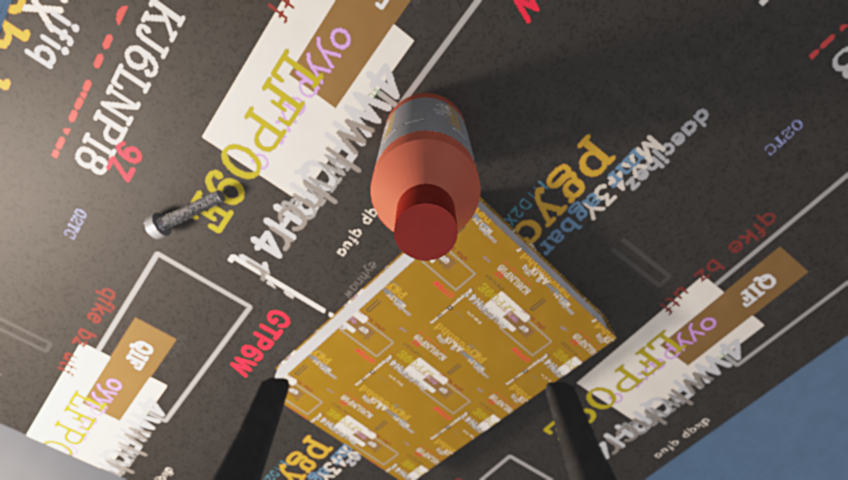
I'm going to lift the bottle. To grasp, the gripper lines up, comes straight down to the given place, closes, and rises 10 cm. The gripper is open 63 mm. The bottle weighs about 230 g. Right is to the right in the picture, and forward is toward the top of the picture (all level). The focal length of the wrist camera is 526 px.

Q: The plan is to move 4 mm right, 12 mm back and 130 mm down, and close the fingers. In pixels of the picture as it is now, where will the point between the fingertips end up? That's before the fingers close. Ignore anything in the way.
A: (429, 212)

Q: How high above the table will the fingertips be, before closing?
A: 134 mm

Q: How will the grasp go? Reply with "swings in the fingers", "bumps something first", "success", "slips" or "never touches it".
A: success
